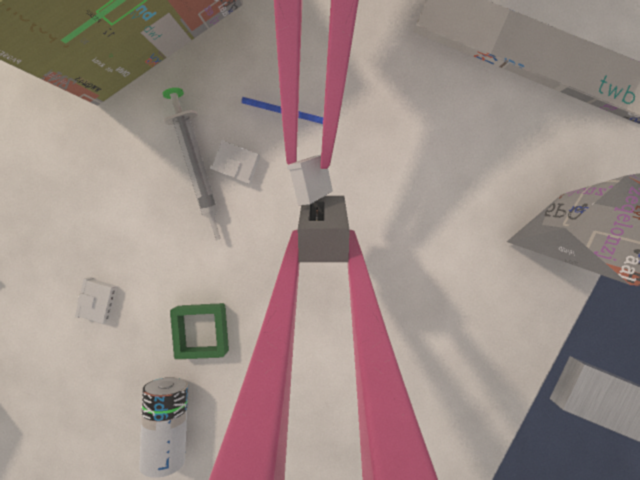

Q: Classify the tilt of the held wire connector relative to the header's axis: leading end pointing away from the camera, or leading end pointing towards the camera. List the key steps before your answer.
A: If it were straight, the held wire connector would be seen about 71° from end-on
It's seen about 80° from end-on
Its tail end leans 80 - 71 = 9° away from the camera, so its leading end points towards the camera
Answer: towards
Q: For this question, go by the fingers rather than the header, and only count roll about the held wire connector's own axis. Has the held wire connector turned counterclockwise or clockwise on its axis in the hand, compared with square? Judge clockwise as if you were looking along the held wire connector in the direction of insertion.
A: clockwise
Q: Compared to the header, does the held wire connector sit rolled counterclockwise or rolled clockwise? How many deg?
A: clockwise, 26°
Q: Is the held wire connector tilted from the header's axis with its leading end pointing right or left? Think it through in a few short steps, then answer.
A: Leading end at (316, 198)
10 mm back along its center line: (311, 177)
If it were straight, that would be at (316, 177)
The difference has a component of 4.5 px left
At about 2.17 px/mm, that's 4.5 / 2.17 = 2.1 mm
Its tail end leans asin(2.1 / 10) = 12° that way, so its leading end points right
Answer: right
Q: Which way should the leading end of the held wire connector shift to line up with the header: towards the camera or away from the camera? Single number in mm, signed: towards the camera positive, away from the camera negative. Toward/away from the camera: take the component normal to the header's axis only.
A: 9.1
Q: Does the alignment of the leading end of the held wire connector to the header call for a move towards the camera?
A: yes
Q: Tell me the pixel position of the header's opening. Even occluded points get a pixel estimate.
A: (316, 210)
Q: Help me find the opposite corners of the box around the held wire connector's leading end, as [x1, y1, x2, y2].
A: [297, 191, 333, 205]
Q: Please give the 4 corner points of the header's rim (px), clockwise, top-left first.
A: (310, 201), (324, 201), (324, 220), (308, 220)
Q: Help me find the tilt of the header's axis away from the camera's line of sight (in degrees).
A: 69°
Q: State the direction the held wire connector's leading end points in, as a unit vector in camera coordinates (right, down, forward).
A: [0.21, 0.93, 0.29]
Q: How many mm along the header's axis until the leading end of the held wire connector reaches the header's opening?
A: 2.7 mm
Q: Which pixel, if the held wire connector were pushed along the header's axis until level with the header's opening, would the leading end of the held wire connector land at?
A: (316, 203)
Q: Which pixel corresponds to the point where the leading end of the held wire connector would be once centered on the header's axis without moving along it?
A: (316, 204)
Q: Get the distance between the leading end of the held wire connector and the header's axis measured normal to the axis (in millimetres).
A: 9.1 mm
